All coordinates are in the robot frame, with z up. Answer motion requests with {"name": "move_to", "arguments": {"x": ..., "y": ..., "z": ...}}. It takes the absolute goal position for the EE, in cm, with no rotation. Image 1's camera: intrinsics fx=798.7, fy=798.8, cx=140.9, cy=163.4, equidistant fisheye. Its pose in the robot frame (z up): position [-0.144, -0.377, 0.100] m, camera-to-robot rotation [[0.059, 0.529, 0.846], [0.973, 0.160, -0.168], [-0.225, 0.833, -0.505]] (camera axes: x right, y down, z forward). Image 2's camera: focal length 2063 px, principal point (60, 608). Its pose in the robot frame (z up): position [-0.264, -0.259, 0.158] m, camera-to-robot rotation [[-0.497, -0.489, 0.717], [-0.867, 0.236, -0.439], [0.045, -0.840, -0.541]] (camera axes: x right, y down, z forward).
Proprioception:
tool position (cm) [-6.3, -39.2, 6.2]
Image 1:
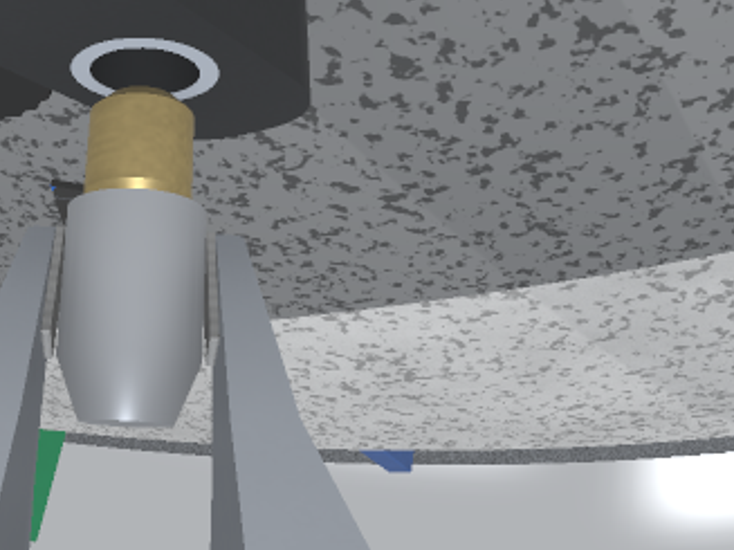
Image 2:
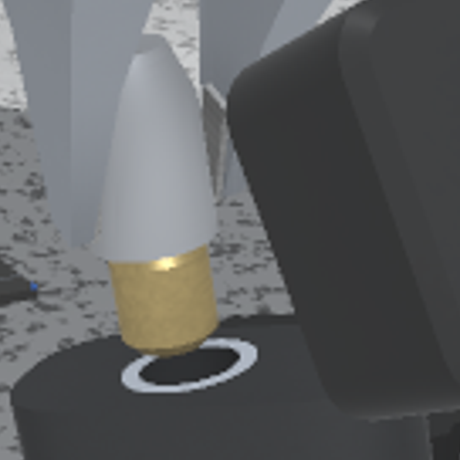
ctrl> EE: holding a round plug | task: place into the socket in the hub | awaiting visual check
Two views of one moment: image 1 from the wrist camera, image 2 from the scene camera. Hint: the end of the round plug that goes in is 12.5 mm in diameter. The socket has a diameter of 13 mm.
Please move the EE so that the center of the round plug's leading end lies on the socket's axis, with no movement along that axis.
{"name": "move_to", "arguments": {"x": -6.7, "y": -39.1, "z": 6.3}}
